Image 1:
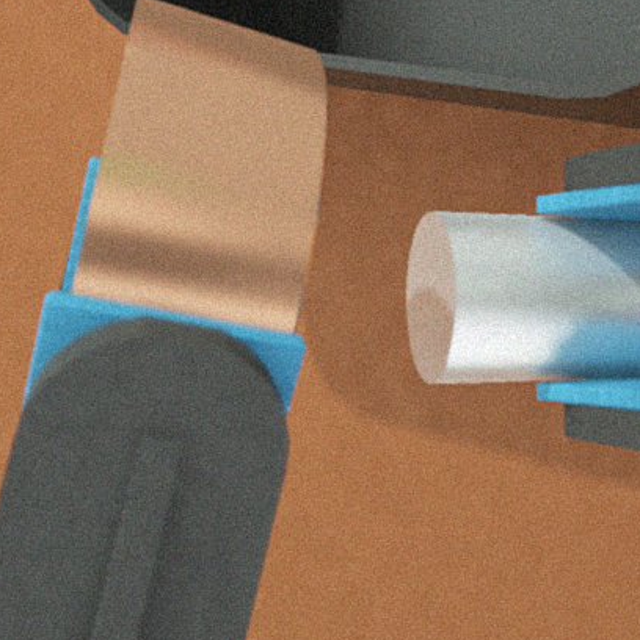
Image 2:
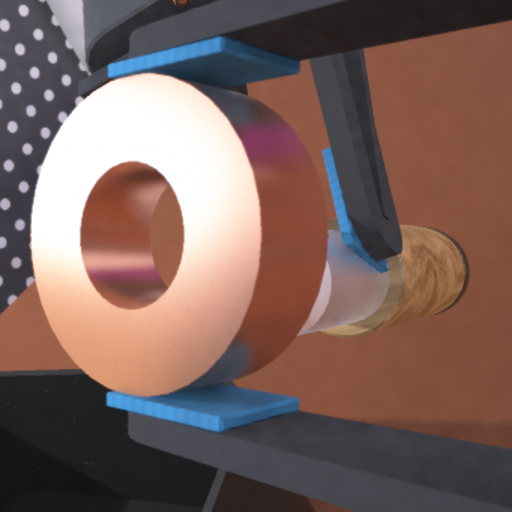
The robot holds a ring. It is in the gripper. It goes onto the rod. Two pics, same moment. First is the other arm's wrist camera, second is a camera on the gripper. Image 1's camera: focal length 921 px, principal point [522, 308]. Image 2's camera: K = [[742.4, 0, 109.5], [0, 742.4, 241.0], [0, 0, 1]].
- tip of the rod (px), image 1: [429, 297]
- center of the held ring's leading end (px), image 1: [257, 279]
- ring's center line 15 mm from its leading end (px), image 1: [115, 251]
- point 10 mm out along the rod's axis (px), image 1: [354, 297]
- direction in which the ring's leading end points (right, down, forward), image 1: [0.88, 0.19, 0.43]
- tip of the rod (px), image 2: [275, 281]
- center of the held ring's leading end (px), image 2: [198, 236]
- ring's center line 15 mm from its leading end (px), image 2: [141, 235]
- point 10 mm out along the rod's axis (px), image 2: [255, 283]
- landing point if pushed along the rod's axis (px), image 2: [252, 238]
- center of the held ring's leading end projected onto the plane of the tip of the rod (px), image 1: [452, 282]
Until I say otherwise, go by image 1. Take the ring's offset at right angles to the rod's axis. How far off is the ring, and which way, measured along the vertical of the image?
2.0 mm toward the top
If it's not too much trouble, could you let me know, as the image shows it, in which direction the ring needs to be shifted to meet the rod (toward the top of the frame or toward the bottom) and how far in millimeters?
Toward the bottom of the frame, 2.0 mm
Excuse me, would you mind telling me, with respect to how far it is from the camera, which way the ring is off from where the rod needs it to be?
Too near the camera
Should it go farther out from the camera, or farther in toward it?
Farther out from the camera, 10.0 mm.
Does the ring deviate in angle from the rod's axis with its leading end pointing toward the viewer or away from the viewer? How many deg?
away, 3 deg
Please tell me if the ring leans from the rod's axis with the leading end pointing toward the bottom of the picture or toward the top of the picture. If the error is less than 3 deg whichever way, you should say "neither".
down
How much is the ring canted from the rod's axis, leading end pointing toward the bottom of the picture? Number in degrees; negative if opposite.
11
